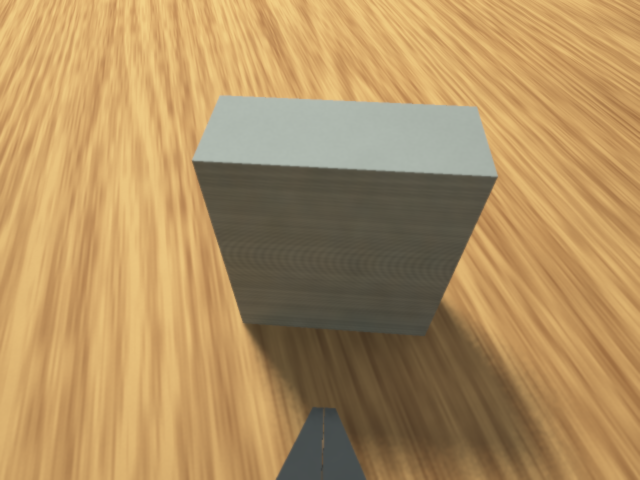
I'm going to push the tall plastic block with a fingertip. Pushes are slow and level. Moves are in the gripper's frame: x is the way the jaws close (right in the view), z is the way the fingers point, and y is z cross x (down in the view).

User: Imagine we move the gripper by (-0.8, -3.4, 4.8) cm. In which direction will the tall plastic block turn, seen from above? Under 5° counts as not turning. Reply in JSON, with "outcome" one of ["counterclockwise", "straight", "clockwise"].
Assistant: {"outcome": "clockwise"}

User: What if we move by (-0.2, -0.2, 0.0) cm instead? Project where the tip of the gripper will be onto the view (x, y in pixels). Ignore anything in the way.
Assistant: (315, 416)

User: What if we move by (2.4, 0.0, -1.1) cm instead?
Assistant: (421, 460)
